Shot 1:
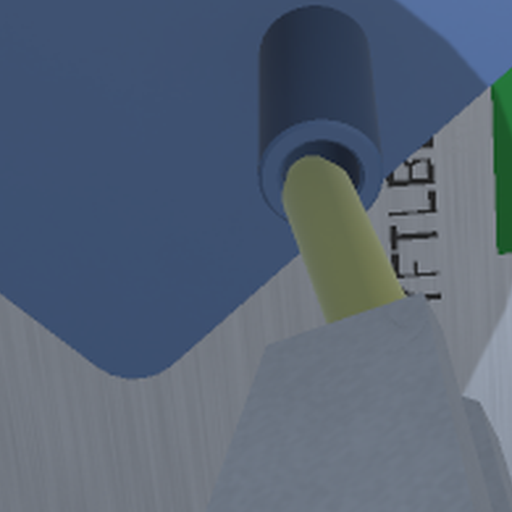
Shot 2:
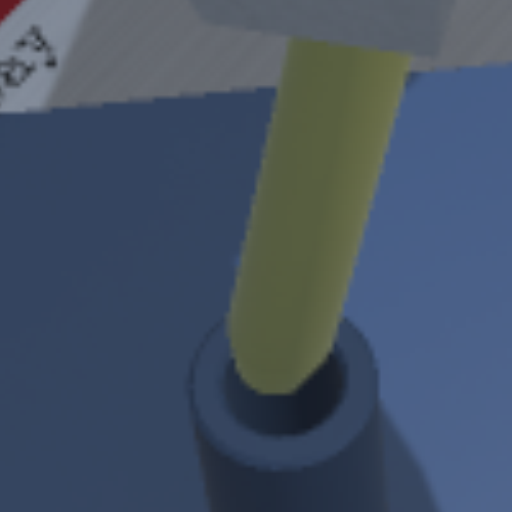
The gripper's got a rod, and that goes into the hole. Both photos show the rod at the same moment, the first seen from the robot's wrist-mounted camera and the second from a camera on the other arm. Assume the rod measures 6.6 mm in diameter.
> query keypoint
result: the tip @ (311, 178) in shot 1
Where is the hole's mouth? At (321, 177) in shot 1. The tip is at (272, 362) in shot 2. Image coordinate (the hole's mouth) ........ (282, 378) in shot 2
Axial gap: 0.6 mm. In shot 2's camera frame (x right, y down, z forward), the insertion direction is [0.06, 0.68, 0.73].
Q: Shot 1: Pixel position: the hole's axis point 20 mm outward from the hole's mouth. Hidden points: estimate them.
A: (327, 300)
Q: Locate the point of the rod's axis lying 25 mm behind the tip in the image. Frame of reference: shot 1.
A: (360, 296)
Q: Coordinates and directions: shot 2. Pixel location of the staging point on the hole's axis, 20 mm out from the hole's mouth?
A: (258, 196)
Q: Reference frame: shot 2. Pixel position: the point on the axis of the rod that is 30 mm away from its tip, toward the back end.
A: (346, 63)
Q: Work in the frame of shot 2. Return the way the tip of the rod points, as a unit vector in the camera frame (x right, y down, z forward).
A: [-0.14, 0.69, 0.71]
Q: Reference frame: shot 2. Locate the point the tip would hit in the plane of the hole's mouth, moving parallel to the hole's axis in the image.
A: (273, 367)
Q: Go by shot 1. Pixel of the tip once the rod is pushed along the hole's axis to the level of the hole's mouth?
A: (310, 175)
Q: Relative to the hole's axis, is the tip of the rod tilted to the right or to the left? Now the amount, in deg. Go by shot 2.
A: left, 12 degrees
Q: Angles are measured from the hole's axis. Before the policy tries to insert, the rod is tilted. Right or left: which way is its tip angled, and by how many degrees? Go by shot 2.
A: Left, 12 degrees
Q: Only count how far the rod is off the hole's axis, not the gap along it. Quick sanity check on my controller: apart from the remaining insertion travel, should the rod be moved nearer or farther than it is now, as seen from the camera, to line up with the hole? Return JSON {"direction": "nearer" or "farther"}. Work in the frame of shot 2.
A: {"direction": "nearer"}
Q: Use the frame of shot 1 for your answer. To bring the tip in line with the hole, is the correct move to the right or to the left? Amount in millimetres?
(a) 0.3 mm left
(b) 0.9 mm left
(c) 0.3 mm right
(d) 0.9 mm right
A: d
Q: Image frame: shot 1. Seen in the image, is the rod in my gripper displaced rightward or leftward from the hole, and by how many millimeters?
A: Leftward, 0.9 mm
